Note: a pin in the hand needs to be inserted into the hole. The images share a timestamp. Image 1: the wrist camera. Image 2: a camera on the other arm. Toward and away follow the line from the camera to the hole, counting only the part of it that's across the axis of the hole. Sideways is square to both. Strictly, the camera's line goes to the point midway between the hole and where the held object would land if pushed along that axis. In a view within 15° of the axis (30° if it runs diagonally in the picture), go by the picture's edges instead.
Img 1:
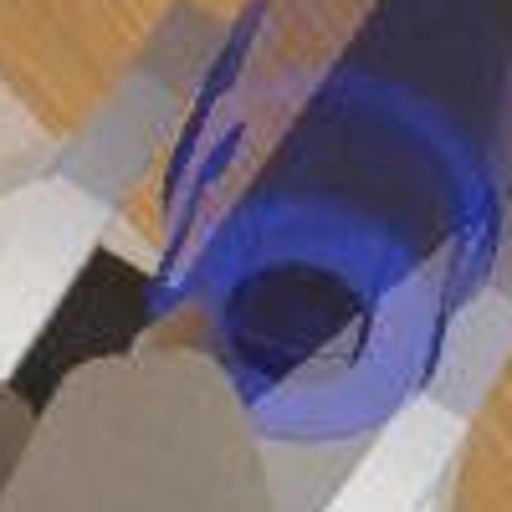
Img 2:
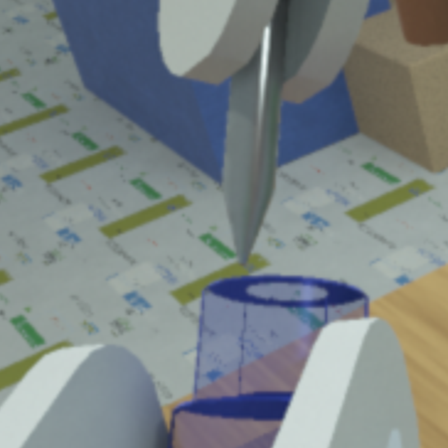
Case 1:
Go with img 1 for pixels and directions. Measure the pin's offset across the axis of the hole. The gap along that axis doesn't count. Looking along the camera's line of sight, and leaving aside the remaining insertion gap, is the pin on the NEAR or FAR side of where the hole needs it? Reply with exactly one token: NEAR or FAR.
NEAR
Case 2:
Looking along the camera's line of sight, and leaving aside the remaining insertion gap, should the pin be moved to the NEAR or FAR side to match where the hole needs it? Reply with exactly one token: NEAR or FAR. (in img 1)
FAR
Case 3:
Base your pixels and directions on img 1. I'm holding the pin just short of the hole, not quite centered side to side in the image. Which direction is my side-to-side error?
Leftward.
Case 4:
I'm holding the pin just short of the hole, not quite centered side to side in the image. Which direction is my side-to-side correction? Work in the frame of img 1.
Rightward.
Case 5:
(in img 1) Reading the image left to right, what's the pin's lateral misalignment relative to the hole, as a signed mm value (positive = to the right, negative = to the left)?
-4 mm
